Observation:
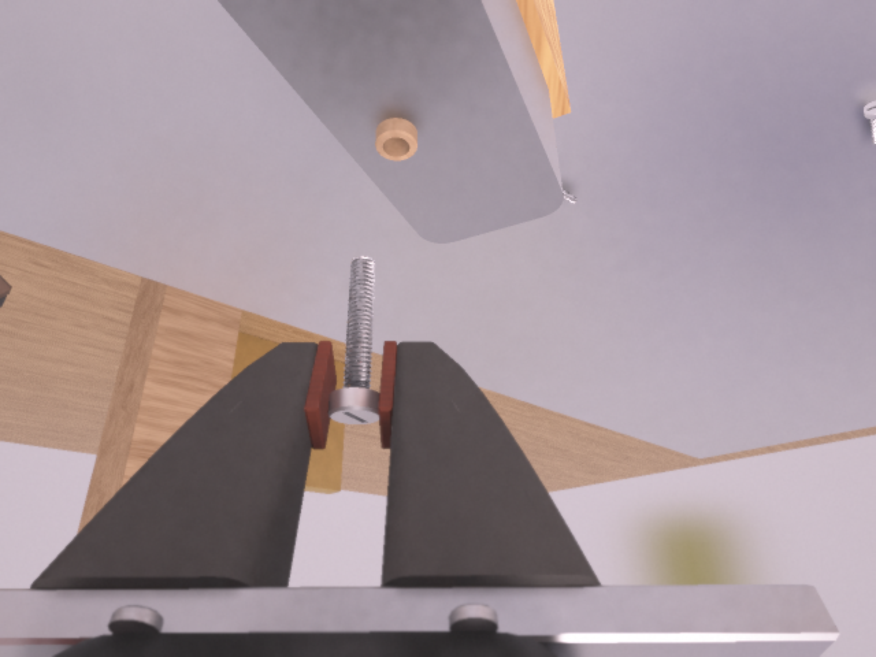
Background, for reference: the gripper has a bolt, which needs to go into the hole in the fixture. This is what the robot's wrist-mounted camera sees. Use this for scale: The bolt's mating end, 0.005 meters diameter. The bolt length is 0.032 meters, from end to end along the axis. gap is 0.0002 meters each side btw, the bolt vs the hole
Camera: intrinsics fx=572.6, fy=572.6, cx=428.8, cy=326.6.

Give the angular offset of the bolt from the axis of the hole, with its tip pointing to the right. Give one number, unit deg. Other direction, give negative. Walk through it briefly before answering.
Tip at (363, 262)
30 mm back along its center line: (355, 407)
If it were straight, that would be at (355, 407)
The difference has a component of 0.6 px to the right
At about 5.76 px/mm, that's 0.6 / 5.76 = 0.1 mm
Its back end leans asin(0.1 / 30) = 0° that way
Answer: 0
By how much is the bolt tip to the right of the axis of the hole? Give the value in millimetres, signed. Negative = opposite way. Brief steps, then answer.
Tip at (363, 262), hole at (396, 147)
Gap along the axis ≈ 21.3 mm
Pushed straight in, it lands at (367, 178)
Its miss has a component of 27.3 px to the left
Scale that way ≈ 4.85 px/mm
Offset = 27.3 / 4.85 = 5.6 mm
Answer: -5.6
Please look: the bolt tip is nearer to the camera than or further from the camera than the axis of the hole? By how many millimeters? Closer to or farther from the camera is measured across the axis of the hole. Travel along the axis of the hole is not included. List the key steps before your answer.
Tip at (363, 262), hole at (396, 147)
Gap along the axis ≈ 21.3 mm
Pushed straight in, it lands at (367, 178)
Its miss has a component of 32.8 px further from the camera
Scale that way ≈ 3.36 px/mm
Offset = 32.8 / 3.36 = 9.8 mm
Answer: further, 9.8 mm
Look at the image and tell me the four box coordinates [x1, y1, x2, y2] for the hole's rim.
[382, 137, 409, 156]
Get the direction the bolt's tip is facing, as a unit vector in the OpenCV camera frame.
[-0.01, -0.90, 0.44]
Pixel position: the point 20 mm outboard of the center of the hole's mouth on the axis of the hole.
(394, 229)
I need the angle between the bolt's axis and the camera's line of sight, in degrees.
57°
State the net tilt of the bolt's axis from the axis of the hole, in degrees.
0°
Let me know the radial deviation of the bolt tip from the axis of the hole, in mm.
11.3 mm
